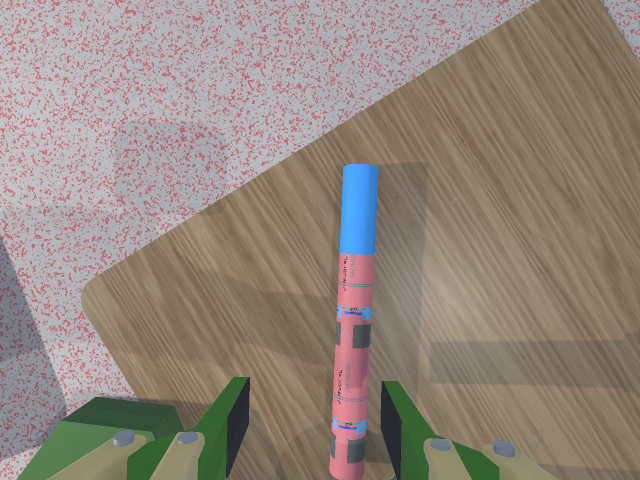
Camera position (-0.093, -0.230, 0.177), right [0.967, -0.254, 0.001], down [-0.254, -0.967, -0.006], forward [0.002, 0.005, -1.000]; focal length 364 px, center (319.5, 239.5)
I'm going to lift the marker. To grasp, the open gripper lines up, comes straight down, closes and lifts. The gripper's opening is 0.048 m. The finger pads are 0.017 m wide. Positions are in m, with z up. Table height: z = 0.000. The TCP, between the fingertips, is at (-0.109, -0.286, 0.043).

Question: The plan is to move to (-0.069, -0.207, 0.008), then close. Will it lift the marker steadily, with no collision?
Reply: Yes

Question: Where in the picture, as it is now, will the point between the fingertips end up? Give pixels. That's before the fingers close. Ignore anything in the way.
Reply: (358, 180)

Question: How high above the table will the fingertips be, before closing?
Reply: 0.008 m

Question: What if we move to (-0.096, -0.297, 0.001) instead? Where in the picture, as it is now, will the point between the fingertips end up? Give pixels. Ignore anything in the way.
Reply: (349, 378)

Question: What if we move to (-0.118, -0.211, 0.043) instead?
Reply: (242, 210)

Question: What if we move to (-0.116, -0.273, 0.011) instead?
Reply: (295, 346)

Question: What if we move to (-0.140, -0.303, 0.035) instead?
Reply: (249, 455)

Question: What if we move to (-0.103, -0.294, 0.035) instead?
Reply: (337, 407)
